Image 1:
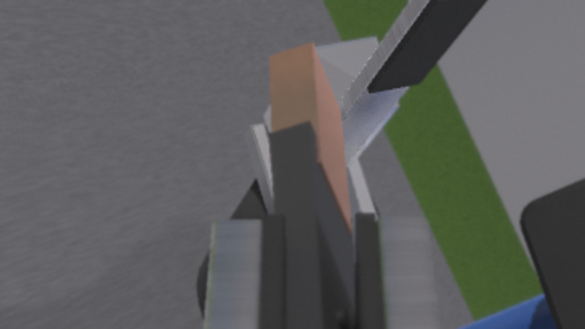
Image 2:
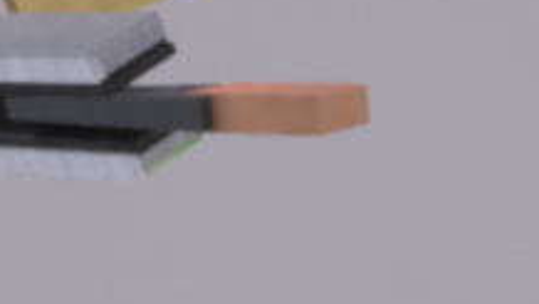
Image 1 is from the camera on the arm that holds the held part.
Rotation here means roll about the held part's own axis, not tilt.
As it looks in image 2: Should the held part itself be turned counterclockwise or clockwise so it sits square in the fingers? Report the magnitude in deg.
counterclockwise, 18 degrees
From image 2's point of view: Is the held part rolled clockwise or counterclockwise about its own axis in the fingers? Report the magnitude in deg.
clockwise, 18 degrees
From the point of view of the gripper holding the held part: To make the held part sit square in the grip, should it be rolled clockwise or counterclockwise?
clockwise
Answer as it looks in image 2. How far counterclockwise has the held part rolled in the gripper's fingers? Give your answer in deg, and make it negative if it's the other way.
-18
